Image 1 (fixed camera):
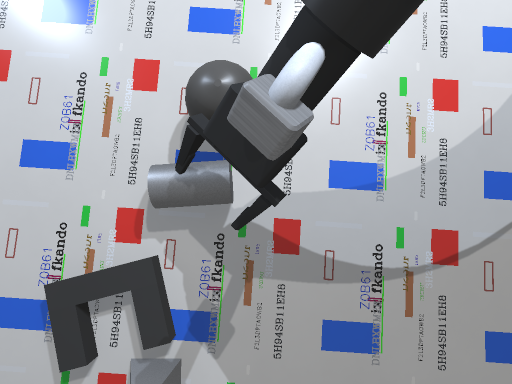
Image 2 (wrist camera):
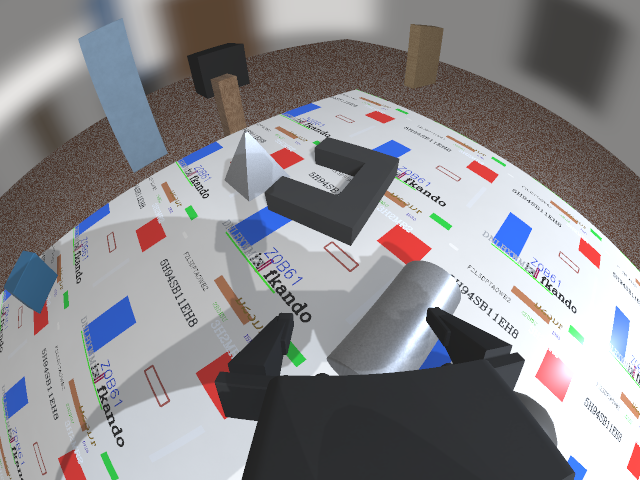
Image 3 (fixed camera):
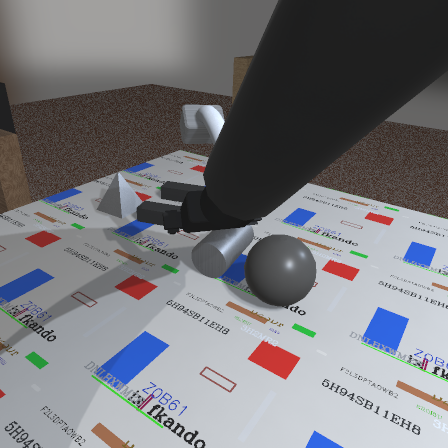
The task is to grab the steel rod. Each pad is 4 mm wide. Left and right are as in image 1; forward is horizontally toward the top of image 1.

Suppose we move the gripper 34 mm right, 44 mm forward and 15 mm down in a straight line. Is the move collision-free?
No
